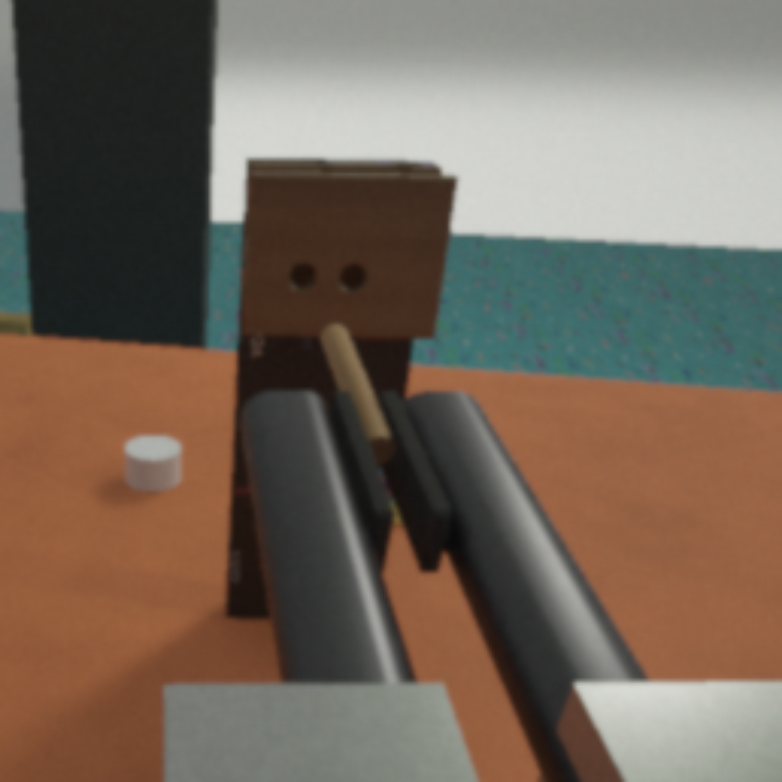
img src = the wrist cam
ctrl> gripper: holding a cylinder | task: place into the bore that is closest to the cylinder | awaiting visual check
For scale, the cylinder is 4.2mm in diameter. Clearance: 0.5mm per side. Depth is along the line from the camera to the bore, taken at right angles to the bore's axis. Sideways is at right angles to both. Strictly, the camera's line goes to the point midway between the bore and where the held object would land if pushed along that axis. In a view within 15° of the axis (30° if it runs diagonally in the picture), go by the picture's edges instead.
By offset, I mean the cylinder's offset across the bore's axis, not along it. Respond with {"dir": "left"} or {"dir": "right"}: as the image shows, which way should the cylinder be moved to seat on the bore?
{"dir": "left"}
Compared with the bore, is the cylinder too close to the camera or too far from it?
Too far
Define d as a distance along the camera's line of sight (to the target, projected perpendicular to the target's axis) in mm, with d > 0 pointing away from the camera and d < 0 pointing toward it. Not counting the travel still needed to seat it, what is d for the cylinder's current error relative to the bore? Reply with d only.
2.5
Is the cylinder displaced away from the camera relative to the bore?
Yes
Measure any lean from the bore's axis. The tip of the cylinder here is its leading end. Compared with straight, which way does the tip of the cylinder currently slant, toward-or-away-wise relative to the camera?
Toward the camera
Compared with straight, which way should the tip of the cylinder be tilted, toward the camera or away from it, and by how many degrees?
Away from the camera, 8°
